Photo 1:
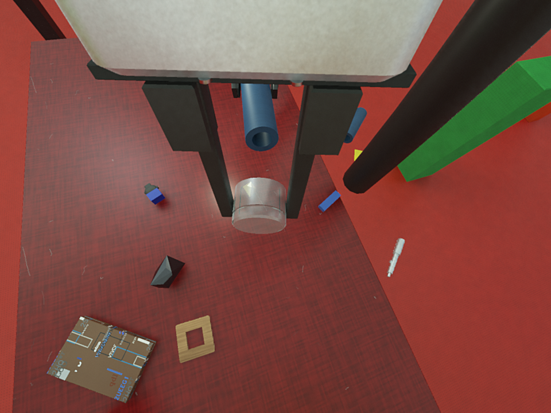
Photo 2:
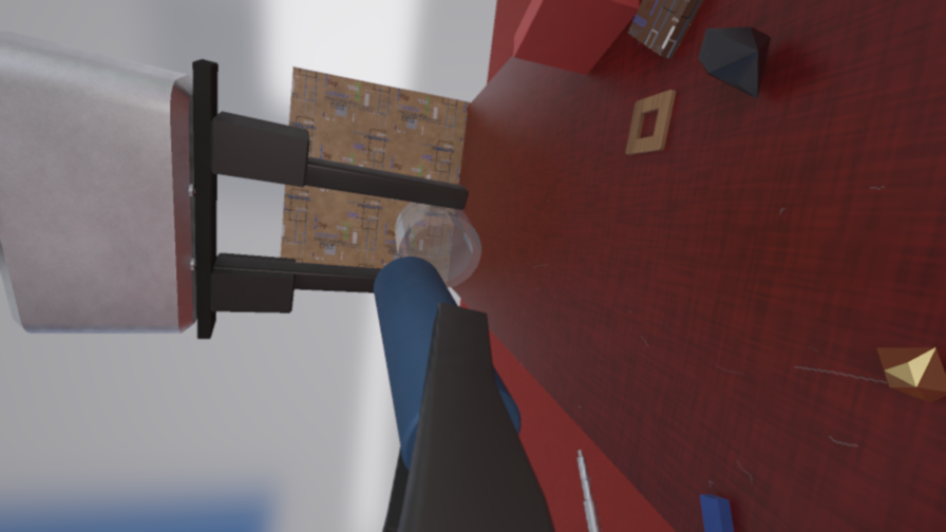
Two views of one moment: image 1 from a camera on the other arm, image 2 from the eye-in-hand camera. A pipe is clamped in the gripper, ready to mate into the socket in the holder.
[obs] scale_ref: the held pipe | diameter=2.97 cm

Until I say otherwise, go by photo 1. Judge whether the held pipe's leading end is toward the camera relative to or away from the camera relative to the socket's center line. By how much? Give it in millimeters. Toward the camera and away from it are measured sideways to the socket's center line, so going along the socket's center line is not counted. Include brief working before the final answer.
Photo 1: tip at (262, 139), socket at (260, 191)
Photo 2: tip at (408, 288), socket at (440, 254)
Let g be the gap along the axis, d the offset away from photo 1's camera, and s the offset to the right in photo 1
s ≈ -0.7 mm
In photo 1 it looks 45.3 mm out along the axis: 0.88 g - 0.47 d = 45.3
In photo 2 it looks -18.2 mm across the axis (right is positive): 0.88 d - 0.47 s = -18.2
Solving: g = 40.2 mm, d = -21.1 mm
Final answer: 21.1 mm toward

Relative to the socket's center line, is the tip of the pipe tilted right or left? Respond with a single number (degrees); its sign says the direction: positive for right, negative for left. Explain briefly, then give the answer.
Tip at (262, 139)
50 mm back along its center line: (257, 101)
If it were straight, that would be at (263, 99)
The difference has a component of 6.6 px left
At about 1.02 px/mm, that's 6.6 / 1.02 = 6.5 mm
Its tail end leans asin(6.5 / 50) = 7° that way, so its tip points right
Final answer: 7

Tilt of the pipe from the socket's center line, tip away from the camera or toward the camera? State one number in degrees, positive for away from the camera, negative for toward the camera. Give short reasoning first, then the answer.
Tip at (262, 139)
50 mm back along its center line: (257, 101)
If it were straight, that would be at (263, 99)
The difference has a component of 2.3 px away from the camera
At about 0.89 px/mm, that's 2.3 / 0.89 = 2.6 mm
Its tail end leans asin(2.6 / 50) = 3° that way, so its tip points toward the camera
Final answer: -3
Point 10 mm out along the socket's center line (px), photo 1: (260, 181)
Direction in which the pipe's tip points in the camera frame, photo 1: [0.11, 0.90, -0.43]
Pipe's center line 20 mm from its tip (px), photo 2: (416, 309)
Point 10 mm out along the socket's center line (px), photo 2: (443, 262)
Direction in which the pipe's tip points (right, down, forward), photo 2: [-0.30, -0.36, 0.88]
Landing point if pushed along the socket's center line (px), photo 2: (402, 248)
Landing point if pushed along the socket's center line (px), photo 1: (260, 178)
